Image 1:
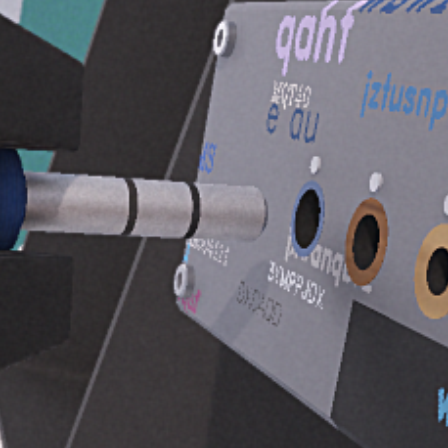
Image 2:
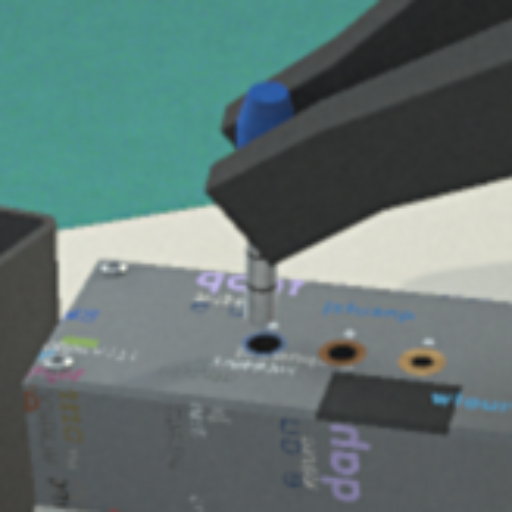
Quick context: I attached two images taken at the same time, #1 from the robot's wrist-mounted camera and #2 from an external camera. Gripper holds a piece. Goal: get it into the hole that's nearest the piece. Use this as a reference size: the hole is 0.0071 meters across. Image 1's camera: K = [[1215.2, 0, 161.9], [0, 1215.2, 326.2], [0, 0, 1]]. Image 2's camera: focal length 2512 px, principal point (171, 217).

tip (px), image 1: (259, 215)
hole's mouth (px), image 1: (307, 218)
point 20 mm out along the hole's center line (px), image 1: (146, 197)
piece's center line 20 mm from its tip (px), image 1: (98, 205)
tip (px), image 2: (260, 319)
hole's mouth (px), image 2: (264, 344)
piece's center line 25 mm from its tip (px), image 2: (263, 215)
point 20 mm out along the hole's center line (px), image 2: (259, 257)
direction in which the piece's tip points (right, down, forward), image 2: [-0.01, 0.82, 0.58]
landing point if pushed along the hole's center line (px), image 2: (261, 344)
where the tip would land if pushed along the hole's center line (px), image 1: (305, 221)
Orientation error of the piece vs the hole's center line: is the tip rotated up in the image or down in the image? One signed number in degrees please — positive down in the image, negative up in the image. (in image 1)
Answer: -4
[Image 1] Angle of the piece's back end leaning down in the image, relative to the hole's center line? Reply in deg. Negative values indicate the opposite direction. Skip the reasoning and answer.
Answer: 4
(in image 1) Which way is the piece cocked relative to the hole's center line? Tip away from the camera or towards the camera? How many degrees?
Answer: 5 degrees away
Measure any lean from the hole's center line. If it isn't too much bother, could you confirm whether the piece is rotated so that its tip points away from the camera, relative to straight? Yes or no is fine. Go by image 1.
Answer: Yes
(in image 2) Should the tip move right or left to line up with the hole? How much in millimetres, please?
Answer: 1 mm right
